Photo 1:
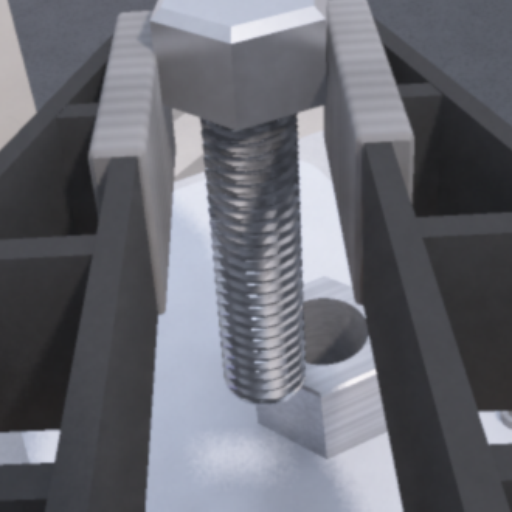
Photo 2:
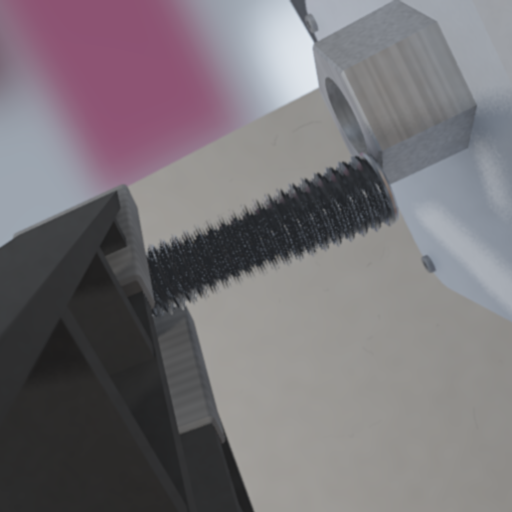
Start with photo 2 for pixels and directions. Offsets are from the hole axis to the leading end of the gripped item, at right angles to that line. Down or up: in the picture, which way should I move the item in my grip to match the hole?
up

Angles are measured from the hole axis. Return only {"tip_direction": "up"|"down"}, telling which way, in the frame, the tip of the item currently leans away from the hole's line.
{"tip_direction": "down"}

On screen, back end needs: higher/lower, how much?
Lower, 3°

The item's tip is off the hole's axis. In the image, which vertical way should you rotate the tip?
Up

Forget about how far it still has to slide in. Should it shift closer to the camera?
No

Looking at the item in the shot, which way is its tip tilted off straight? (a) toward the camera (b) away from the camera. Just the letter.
b

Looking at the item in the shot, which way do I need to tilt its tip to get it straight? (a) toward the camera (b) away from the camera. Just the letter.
a

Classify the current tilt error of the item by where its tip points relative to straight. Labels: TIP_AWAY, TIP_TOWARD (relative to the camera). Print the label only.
TIP_AWAY
